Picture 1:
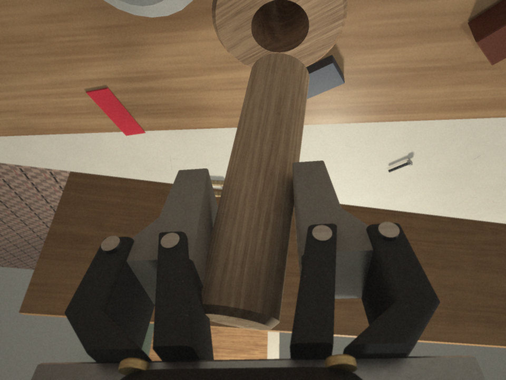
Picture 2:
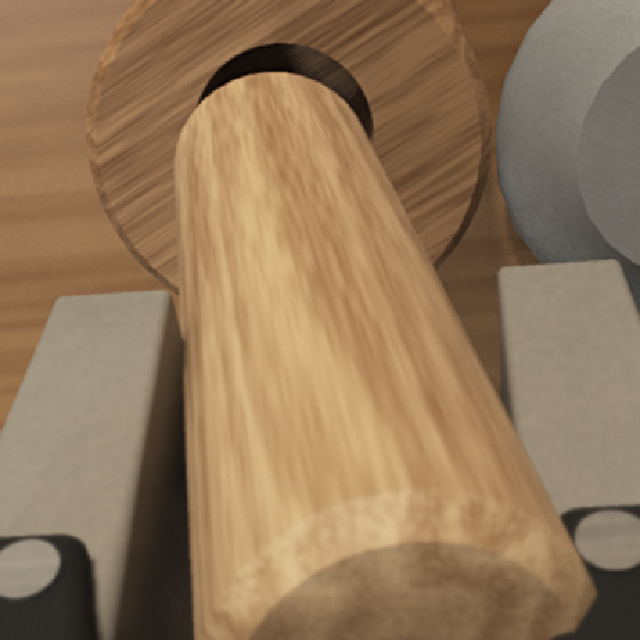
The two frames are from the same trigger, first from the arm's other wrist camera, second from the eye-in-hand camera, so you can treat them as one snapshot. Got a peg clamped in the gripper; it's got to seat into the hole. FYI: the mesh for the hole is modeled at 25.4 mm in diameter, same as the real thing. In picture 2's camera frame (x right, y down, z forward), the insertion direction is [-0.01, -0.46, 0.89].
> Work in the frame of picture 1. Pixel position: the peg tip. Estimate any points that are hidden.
x=280, y=74
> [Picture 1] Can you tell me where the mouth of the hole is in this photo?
x=279, y=27
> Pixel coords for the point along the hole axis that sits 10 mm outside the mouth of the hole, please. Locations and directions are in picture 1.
x=279, y=42
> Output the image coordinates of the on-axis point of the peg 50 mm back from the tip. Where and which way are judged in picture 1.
x=261, y=177
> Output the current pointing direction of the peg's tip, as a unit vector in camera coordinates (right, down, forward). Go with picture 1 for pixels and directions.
[0.17, -0.87, 0.47]
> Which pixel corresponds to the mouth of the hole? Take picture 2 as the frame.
x=283, y=133
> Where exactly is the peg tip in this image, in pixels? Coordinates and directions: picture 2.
x=272, y=165
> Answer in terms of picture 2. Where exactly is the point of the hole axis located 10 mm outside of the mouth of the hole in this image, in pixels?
x=281, y=155
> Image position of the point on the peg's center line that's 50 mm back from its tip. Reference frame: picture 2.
x=317, y=339
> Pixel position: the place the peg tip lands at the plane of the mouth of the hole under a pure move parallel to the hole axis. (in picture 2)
x=279, y=108
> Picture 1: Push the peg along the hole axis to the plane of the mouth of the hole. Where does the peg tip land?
x=280, y=35
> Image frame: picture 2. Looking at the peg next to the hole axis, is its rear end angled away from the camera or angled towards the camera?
towards
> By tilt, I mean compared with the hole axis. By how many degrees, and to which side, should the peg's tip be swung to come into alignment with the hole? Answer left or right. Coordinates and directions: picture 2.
7 degrees, right
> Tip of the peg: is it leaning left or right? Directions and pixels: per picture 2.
Left.
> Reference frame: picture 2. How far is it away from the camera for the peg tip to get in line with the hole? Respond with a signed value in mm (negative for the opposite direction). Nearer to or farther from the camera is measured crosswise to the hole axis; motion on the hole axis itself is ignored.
3.4
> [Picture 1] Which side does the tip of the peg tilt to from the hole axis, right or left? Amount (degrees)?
right, 7 degrees
